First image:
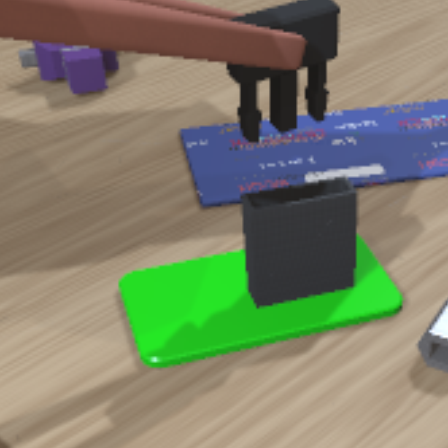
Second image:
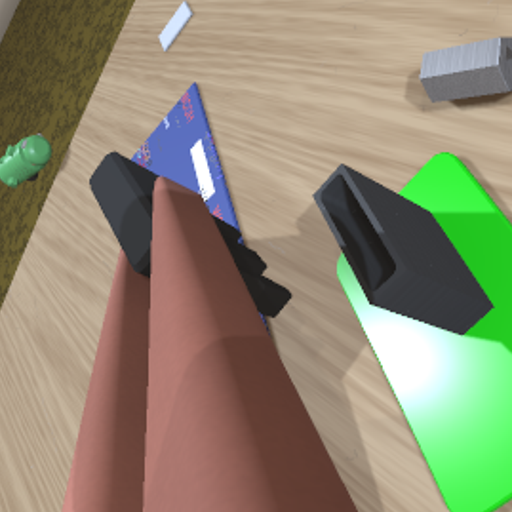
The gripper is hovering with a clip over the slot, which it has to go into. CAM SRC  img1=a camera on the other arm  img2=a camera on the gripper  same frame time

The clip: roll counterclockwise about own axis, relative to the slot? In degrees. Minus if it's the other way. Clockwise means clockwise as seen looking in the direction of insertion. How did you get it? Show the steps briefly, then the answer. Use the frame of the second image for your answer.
Across its leading end, its midline runs from (245, 282) to (263, 259)
Matched to the slot, that would run from (244, 279) to (264, 261)
So it's rolled about 13° counterclockwise
Answer: 13
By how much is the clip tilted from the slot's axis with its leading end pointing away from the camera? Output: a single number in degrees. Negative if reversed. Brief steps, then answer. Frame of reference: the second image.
If it were straight, the clip would be seen about 52° from end-on
It's seen about 48° from end-on
Its tail end leans 52 - 48 = 4° towards the camera, so its leading end points away from the camera
Answer: 4
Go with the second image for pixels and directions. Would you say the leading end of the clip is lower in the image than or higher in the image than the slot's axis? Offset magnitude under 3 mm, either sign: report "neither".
lower
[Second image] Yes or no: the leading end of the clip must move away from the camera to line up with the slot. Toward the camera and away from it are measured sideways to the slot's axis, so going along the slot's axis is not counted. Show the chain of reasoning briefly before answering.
The second image: leading end at (254, 270), slot at (355, 229)
The first image: leading end at (283, 127), slot at (299, 193)
Let g be the gap along the axis, d the offset away from the second image's camera, and s the offset downward in the second image
s ≈ 15.7 mm
In the second image it looks 15.4 mm out along the axis: 0.71 g + 0.71 d - 0.06 s = 15.4
In the first image it looks -4.3 mm across the axis (right is positive): 0.65 d - 0.76 s = -4.3
Solving: g = 11.3 mm, d = 11.7 mm
Answer: no
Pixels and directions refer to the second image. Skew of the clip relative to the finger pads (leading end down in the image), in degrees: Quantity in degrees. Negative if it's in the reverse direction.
9
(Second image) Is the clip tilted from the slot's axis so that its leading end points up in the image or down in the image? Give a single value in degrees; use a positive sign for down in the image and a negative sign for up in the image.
5
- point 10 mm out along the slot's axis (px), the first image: (298, 162)
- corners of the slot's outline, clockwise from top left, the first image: (246, 195), (342, 178), (351, 190), (253, 208)
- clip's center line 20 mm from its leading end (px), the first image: (283, 65)
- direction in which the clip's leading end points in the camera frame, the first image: [-0.04, 0.65, 0.76]
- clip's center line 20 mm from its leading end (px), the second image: (184, 236)
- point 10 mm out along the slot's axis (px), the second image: (323, 214)
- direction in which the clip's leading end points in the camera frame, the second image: [0.73, 0.42, 0.53]
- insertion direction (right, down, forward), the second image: [0.80, 0.35, 0.48]
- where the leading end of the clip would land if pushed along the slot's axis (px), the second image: (293, 284)
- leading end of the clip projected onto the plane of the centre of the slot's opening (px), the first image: (284, 161)
